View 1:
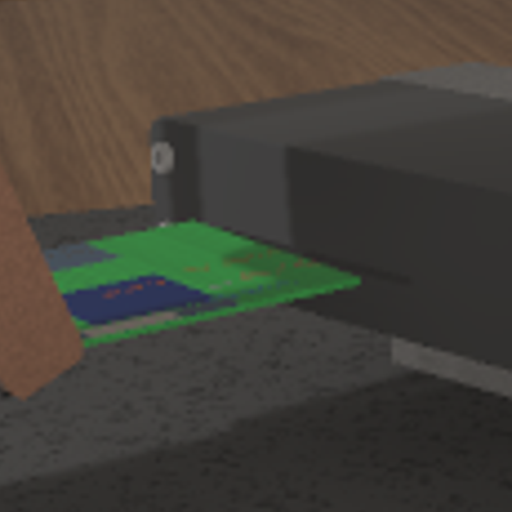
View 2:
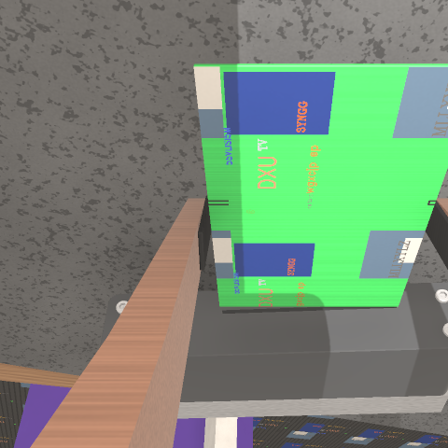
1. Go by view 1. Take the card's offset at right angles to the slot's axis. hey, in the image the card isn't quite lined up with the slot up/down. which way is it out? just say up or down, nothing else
up
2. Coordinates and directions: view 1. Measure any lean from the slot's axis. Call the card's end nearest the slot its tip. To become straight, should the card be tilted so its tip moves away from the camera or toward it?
It should be tilted so its tip moves away from the camera.
